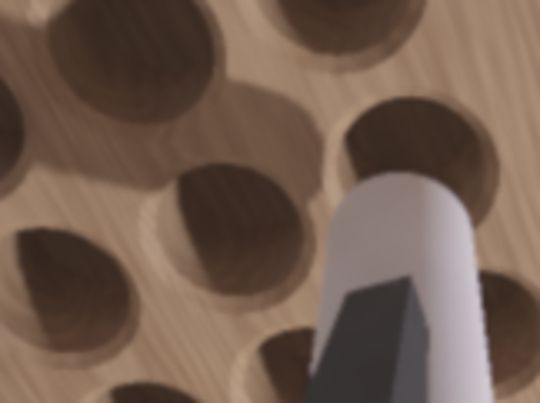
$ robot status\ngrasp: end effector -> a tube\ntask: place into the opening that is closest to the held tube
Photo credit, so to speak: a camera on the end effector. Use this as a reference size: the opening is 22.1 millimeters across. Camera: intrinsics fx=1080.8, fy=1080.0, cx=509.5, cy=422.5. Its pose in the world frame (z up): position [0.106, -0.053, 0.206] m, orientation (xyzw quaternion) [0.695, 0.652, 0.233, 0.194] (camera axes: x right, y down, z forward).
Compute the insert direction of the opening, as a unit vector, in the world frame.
[0.00, 0.00, -1.00]

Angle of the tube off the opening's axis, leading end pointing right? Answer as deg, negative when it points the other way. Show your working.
Leading end at (400, 237)
10 mm back along its center line: (400, 271)
If it were straight, that would be at (399, 271)
The difference has a component of 1.0 px right
At about 7.84 px/mm, that's 1.0 / 7.84 = 0.1 mm
Its back end leans asin(0.1 / 10) = 1° that way, so its leading end points left
So: -1

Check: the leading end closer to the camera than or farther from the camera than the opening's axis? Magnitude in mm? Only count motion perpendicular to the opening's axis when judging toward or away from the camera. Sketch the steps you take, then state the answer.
Leading end at (400, 237), opening at (411, 174)
Gap along the axis ≈ 15.6 mm
Pushed straight in, it lands at (401, 191)
Its miss has a component of 17.1 px farther from the camera
Scale that way ≈ 6.43 px/mm
Offset = 17.1 / 6.43 = 2.7 mm
So: 2.7 mm farther

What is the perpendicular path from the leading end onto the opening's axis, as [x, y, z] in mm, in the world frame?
[-2.5, 1.7, 0.0]

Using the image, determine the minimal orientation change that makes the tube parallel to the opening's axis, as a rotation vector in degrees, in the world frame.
[1, 0, 0]

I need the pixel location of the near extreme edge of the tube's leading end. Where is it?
(401, 177)

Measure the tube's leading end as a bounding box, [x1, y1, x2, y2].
[336, 177, 464, 293]

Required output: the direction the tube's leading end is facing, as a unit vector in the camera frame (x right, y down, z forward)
[-0.08, -0.58, 0.81]
